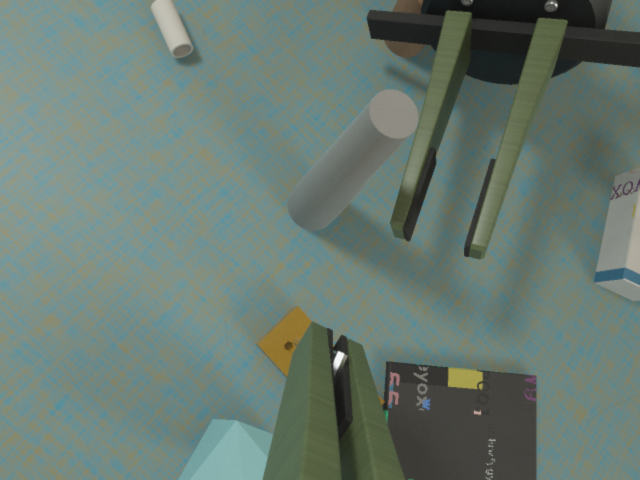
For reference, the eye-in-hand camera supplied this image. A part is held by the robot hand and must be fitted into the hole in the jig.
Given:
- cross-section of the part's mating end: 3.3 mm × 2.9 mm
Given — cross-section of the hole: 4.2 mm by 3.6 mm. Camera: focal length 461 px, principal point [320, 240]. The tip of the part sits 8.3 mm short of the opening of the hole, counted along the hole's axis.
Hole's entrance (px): [288, 346]
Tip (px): [296, 341]
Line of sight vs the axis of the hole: 11 degrees
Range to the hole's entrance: 21.3 cm
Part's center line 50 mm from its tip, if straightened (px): [325, 345]
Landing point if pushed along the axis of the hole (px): [292, 341]
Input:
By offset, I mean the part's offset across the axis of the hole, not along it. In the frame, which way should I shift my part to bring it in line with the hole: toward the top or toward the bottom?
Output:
bottom
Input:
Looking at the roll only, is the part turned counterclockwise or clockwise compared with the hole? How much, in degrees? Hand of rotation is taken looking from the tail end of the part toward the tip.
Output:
Unclear from this view: probably between 7 degrees counterclockwise and 39 degrees counterclockwise. A closer look or another angle would help.
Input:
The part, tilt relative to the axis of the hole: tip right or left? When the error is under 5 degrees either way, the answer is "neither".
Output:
neither
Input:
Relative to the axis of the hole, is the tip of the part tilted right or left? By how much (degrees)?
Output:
Right, 1 degree
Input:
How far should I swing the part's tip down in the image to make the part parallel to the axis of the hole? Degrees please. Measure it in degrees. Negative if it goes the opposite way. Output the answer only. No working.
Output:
2
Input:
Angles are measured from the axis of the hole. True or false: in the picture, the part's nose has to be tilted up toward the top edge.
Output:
False
